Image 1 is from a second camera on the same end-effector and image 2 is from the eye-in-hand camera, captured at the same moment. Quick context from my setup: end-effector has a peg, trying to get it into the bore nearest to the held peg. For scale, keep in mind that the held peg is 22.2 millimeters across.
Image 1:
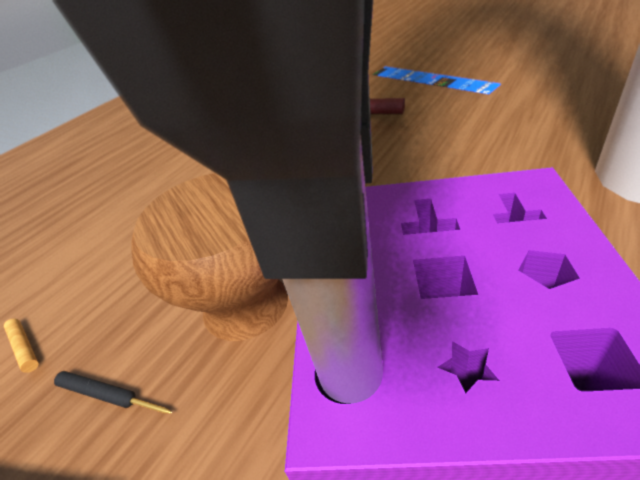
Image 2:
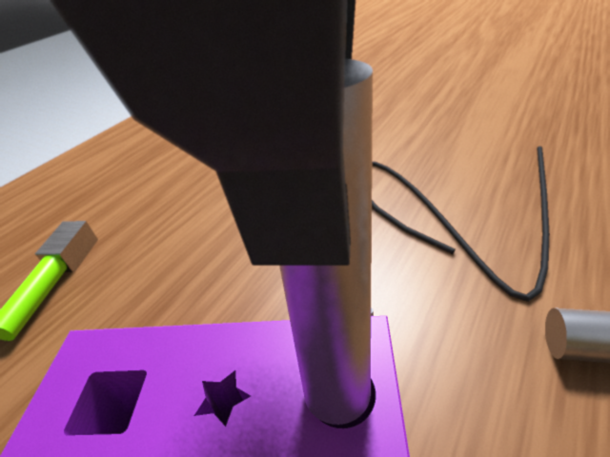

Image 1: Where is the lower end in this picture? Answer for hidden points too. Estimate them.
(350, 371)

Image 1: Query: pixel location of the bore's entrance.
(346, 372)

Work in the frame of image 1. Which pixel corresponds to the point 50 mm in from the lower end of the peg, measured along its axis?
(330, 282)

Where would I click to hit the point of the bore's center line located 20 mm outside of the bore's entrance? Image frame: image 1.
(340, 339)

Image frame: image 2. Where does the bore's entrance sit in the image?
(341, 393)

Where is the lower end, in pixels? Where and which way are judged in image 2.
(337, 391)

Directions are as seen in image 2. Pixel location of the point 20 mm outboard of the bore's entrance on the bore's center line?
(338, 362)

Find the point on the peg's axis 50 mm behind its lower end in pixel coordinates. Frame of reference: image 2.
(327, 284)

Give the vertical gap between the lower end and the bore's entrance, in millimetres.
1 mm

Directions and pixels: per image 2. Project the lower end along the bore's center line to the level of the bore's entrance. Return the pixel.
(337, 392)

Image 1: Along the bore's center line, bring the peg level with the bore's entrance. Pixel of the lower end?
(351, 372)

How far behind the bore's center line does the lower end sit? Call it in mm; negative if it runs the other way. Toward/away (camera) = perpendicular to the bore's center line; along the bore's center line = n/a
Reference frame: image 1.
0

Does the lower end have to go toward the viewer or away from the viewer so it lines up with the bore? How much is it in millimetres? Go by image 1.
0 mm

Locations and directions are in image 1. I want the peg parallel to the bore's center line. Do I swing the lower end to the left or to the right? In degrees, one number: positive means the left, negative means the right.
1.3

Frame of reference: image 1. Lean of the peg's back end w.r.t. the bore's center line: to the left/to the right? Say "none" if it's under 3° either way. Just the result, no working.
none

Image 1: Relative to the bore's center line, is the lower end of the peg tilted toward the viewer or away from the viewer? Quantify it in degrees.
Away, 4.7°

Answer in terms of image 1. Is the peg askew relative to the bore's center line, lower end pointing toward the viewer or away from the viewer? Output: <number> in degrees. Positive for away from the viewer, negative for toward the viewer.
4.7

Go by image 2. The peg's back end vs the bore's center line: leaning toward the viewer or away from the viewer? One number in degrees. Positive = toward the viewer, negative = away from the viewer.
-4.8

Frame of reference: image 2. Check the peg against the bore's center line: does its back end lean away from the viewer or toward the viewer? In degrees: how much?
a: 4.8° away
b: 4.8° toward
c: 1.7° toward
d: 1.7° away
a
